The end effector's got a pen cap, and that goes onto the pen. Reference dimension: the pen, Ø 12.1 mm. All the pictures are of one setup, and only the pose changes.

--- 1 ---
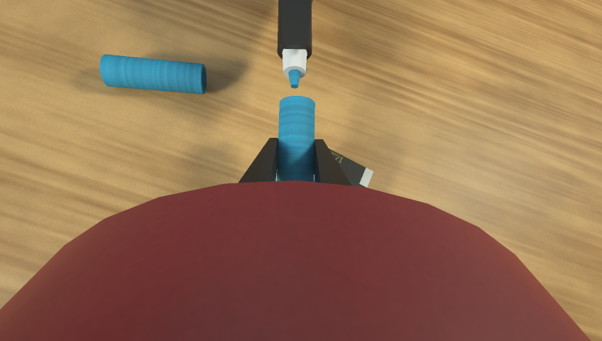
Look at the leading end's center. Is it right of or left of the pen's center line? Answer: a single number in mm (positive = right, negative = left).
1.4
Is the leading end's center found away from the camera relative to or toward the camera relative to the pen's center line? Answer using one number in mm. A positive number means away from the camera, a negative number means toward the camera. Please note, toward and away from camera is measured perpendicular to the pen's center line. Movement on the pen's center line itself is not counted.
1.0
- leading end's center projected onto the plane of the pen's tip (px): (297, 87)

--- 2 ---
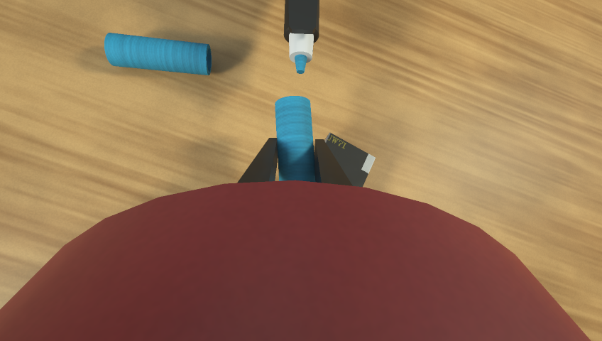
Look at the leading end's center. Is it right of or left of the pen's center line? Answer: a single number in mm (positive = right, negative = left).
-3.3
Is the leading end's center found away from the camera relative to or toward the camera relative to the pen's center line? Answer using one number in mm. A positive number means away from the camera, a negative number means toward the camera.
1.7
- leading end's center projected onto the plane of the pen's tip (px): (293, 73)

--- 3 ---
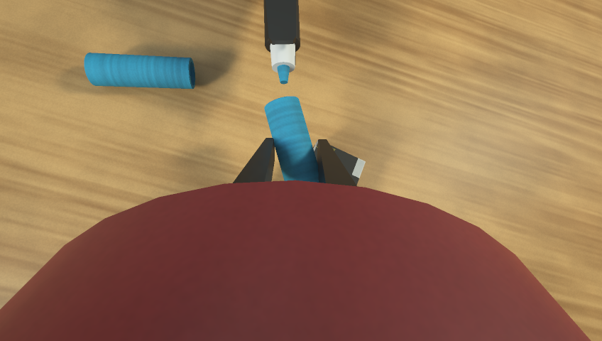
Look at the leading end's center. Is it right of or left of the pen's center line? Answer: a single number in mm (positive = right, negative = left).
-1.5
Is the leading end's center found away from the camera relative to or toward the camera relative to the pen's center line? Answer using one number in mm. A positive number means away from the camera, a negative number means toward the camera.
0.5
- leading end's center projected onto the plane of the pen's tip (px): (280, 82)

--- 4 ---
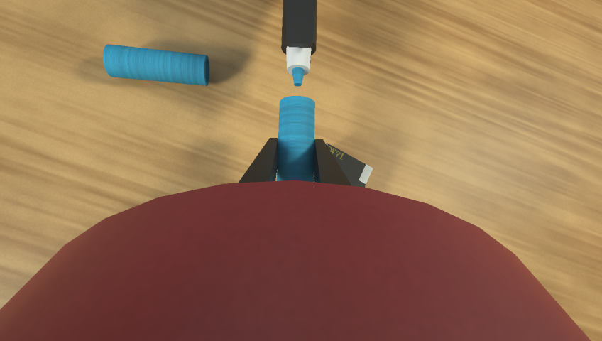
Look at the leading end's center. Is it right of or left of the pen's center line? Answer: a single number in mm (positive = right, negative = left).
0.0
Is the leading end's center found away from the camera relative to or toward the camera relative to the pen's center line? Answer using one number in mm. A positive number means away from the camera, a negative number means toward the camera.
0.0
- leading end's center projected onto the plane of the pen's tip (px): (297, 84)

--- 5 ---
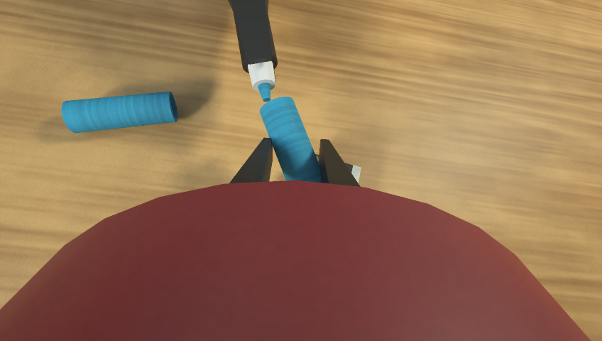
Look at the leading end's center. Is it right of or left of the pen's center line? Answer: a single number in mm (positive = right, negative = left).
3.8
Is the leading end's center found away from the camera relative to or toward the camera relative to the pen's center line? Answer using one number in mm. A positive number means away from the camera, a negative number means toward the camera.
1.5
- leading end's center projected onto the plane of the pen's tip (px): (275, 100)

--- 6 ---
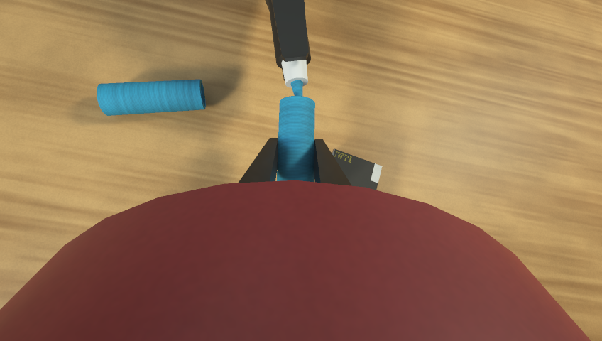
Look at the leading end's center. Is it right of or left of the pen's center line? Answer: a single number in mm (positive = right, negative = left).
-1.0
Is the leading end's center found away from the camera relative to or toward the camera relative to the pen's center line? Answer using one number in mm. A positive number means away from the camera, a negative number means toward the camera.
-1.1
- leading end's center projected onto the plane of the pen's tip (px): (296, 96)
